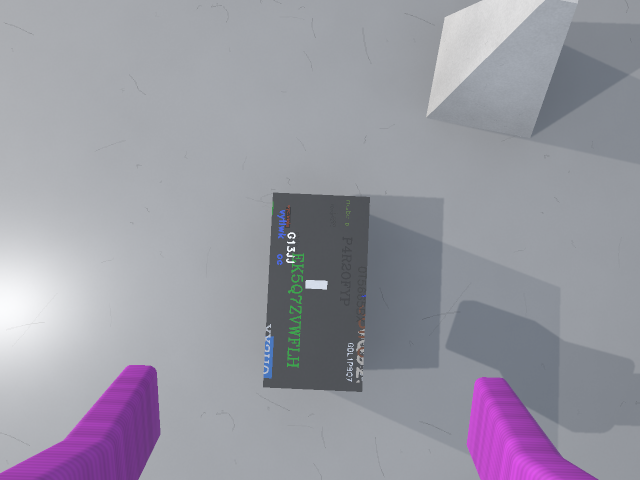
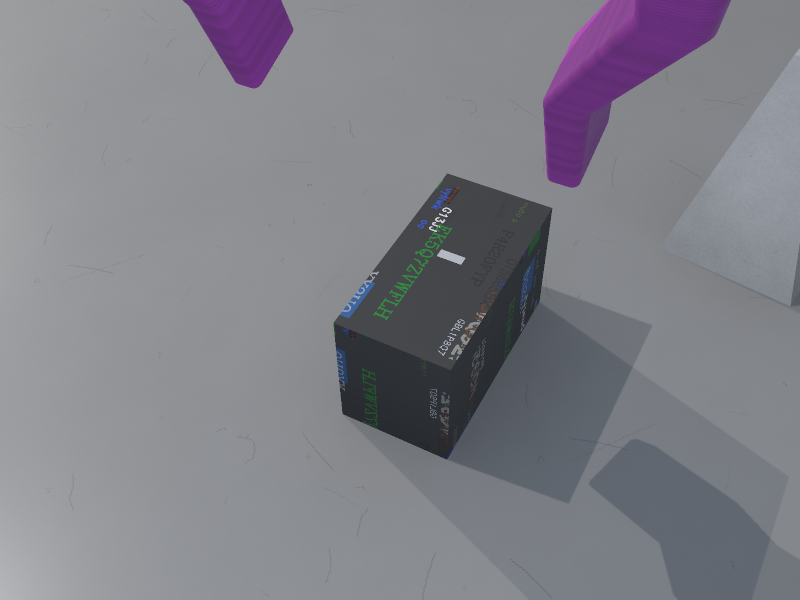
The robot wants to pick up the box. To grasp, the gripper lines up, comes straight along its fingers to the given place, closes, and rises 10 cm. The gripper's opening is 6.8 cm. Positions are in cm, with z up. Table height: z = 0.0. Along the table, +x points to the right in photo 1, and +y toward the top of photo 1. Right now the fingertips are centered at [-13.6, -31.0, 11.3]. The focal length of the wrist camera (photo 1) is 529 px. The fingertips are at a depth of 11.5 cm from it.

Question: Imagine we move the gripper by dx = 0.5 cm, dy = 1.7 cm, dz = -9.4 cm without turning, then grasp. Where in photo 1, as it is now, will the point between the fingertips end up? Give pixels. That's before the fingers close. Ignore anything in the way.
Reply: [328, 306]

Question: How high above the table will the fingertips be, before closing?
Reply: 2.0 cm

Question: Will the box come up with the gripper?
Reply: Yes.
